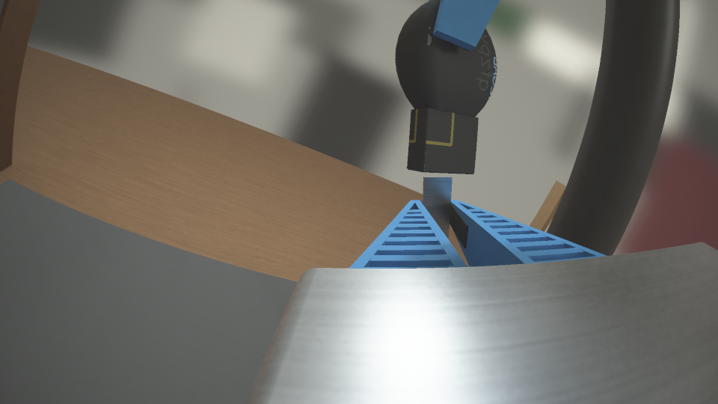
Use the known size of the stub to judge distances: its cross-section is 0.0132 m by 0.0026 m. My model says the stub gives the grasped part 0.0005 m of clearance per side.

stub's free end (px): (437, 176)
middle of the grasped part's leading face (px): (441, 171)
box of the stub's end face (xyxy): [423, 176, 452, 177]
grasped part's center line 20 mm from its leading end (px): (446, 97)
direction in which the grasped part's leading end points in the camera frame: [-0.06, 0.99, 0.16]
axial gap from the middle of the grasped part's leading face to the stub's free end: 12 mm
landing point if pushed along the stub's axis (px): (439, 215)
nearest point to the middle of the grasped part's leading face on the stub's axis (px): (438, 150)
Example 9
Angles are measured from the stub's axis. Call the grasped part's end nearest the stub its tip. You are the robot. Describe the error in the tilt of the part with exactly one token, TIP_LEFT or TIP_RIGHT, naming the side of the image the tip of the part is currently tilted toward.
TIP_LEFT
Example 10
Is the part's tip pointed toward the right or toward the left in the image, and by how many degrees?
Toward the left, 3°
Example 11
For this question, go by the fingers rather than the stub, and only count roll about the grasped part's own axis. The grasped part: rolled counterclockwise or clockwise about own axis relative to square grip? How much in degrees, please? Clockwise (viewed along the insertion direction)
27° counterclockwise
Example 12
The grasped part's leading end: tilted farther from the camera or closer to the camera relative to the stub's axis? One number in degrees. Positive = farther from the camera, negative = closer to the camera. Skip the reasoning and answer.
-6
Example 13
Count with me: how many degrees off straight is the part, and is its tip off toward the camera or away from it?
6 degrees, toward the camera.
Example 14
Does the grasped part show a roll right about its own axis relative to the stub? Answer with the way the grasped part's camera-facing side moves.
yes
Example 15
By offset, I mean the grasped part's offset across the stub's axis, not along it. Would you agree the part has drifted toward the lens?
Yes
